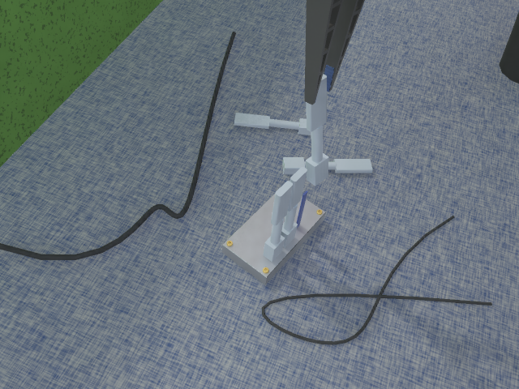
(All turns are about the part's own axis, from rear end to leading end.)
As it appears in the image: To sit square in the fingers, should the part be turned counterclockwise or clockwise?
counterclockwise

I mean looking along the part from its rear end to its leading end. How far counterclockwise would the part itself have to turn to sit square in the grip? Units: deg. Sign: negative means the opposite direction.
13
